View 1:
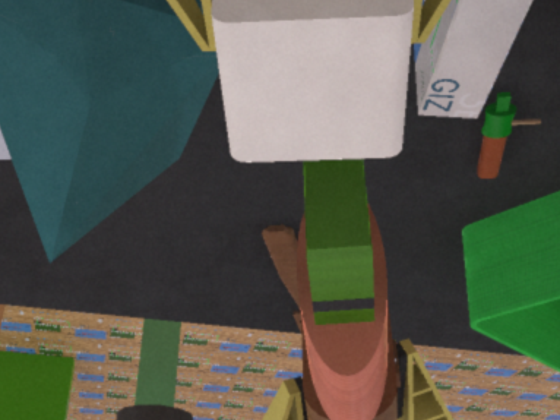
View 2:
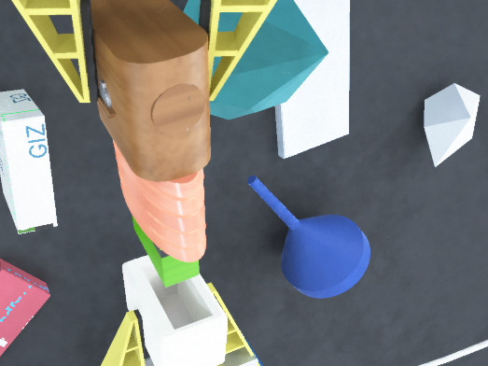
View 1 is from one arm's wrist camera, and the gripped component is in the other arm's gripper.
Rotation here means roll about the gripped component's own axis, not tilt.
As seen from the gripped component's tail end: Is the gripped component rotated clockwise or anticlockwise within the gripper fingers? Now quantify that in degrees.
21° anticlockwise
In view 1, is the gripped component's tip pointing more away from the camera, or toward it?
toward
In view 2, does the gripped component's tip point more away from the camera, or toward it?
away
